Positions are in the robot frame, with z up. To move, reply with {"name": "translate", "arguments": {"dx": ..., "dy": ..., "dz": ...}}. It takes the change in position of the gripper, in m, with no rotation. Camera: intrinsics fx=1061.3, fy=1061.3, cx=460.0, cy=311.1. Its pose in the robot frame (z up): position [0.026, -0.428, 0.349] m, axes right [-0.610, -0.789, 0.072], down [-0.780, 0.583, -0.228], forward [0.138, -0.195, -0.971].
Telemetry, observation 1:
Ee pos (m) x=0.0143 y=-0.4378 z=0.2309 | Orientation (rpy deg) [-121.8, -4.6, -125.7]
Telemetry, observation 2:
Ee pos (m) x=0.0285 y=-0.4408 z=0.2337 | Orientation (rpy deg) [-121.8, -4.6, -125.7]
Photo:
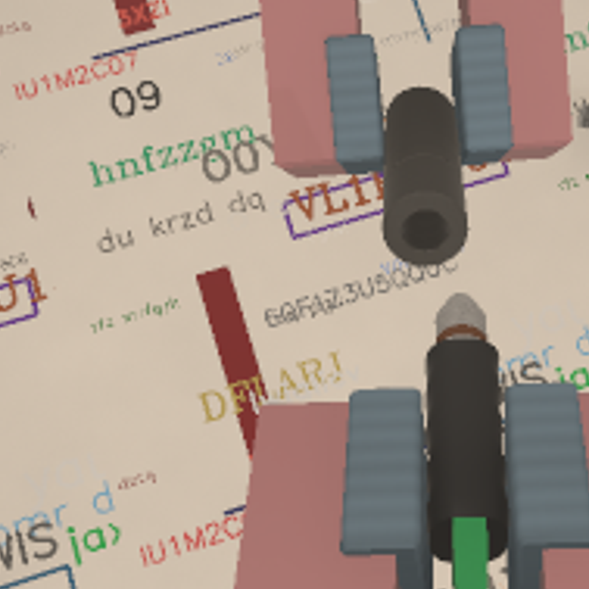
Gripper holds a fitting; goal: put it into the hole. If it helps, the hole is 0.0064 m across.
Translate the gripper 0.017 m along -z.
{"name": "translate", "arguments": {"dx": 0.0000, "dy": 0.0000, "dz": -0.0170}}
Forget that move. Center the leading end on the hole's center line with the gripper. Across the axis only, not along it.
{"name": "translate", "arguments": {"dx": 0.0019, "dy": 0.0034, "dz": -0.0006}}
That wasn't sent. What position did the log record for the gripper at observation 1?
x=0.0143 y=-0.4378 z=0.2309
